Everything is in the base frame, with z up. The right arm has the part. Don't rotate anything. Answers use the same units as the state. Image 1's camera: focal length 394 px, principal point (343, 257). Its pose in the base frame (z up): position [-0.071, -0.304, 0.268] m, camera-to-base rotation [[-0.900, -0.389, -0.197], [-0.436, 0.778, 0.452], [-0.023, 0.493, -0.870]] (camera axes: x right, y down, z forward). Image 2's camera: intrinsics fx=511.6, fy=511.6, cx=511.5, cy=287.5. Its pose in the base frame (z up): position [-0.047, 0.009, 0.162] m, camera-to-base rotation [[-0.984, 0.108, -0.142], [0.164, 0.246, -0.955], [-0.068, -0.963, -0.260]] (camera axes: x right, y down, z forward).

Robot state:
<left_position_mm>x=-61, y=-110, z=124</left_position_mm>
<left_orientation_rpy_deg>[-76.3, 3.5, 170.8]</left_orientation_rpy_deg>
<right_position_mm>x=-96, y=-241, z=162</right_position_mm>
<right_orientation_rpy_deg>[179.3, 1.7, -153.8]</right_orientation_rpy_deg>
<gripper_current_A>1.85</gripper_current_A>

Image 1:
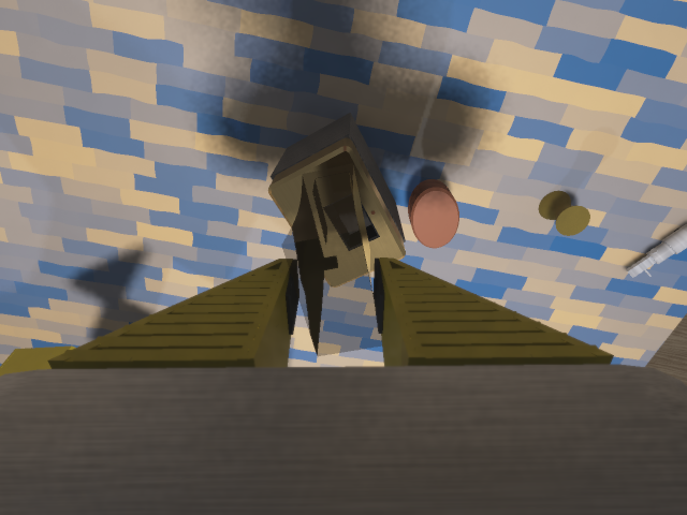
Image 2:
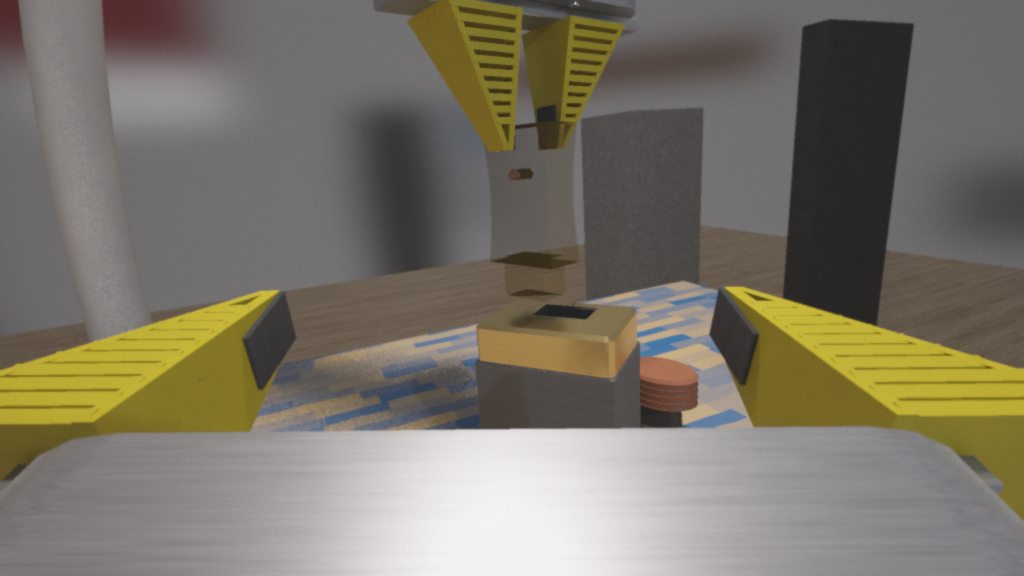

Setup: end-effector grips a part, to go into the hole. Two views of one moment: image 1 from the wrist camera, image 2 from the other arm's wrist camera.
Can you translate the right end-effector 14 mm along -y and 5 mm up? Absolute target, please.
x=-96, y=-255, z=167
